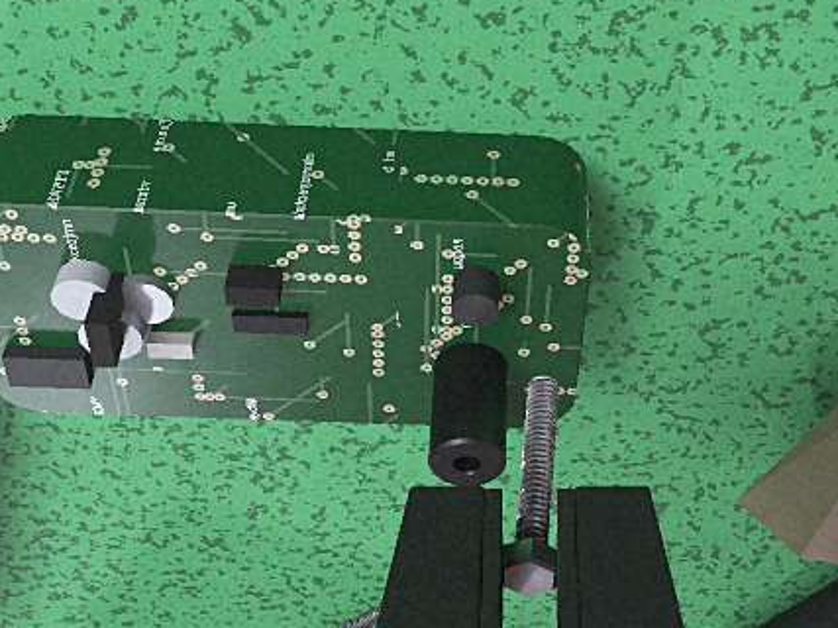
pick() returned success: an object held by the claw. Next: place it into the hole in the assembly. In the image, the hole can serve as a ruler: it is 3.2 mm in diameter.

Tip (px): [543, 385]
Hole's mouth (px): [467, 465]
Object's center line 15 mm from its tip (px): [534, 509]
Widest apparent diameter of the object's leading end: 31 px
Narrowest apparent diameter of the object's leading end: 22 px
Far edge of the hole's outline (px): [467, 473]
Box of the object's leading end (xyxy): [528, 374, 559, 396]
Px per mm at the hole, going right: 8.5
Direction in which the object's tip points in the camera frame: [0.06, -0.60, 0.80]
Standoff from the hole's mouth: 13.3 mm
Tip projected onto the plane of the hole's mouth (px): [542, 284]
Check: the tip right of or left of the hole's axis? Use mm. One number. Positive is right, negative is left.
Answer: 8.0
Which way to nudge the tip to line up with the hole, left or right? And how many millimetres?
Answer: 8.0 mm left
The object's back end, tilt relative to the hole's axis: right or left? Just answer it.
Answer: Left
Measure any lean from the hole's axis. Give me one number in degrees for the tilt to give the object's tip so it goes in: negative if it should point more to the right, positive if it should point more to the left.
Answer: +4°
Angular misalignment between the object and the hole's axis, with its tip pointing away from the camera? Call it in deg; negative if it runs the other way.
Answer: 5
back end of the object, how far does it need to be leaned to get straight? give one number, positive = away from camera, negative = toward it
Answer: +5°
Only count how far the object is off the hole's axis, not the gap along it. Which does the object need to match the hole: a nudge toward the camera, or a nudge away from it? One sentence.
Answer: It needs a nudge away from the camera.
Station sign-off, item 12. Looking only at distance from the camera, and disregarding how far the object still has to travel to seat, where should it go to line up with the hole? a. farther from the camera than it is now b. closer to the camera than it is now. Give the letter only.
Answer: a
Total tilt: 6°
